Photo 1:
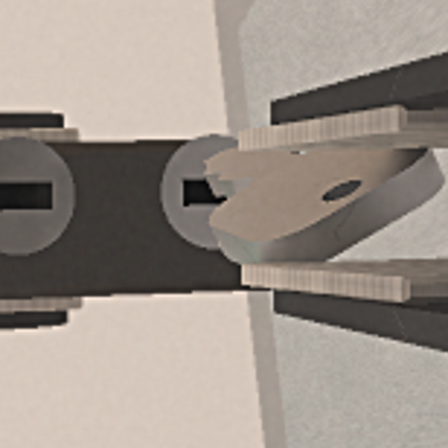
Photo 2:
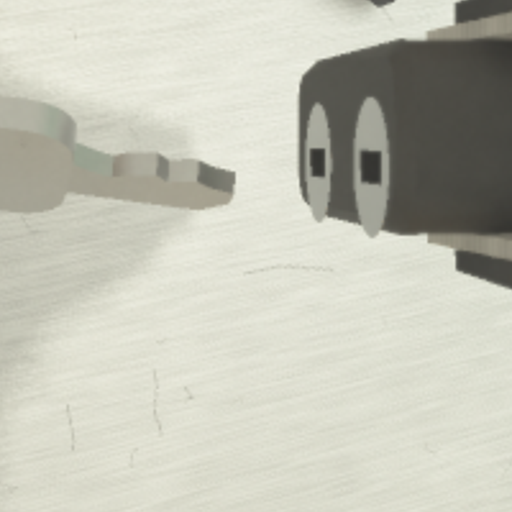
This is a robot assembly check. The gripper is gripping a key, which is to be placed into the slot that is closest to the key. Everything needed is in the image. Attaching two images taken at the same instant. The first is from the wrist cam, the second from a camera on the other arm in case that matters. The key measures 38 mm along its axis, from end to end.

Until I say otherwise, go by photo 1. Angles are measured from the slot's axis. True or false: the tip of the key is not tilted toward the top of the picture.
False

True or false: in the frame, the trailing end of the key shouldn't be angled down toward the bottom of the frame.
True

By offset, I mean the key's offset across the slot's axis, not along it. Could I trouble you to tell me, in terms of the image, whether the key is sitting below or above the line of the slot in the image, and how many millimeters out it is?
Above, 2.8 mm

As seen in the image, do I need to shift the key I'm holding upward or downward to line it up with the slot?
downward

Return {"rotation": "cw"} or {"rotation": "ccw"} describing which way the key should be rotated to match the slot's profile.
{"rotation": "cw"}

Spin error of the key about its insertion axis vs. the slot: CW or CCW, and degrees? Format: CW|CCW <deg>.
CCW 29

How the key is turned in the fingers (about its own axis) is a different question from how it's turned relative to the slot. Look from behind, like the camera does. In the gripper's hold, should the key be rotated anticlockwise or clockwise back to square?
It should be rotated clockwise by 28 degrees.

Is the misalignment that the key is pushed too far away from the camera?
No
